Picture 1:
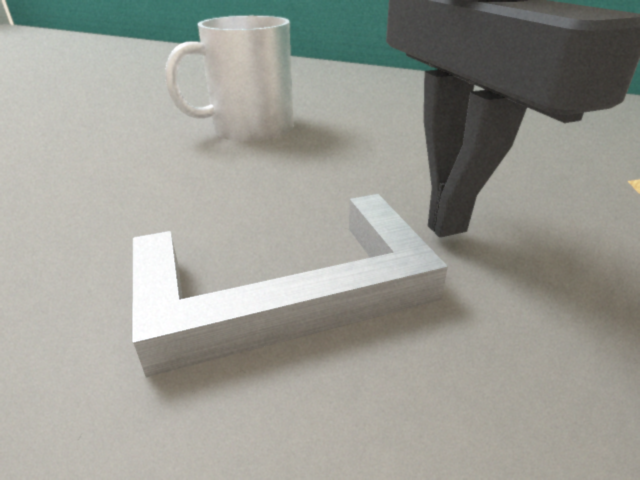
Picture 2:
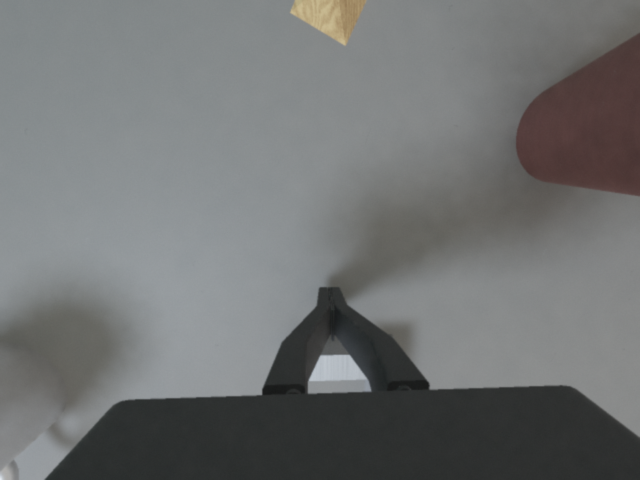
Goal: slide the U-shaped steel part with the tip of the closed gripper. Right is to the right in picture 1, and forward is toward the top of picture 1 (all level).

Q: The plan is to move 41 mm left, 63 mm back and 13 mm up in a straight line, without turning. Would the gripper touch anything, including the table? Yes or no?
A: Yes
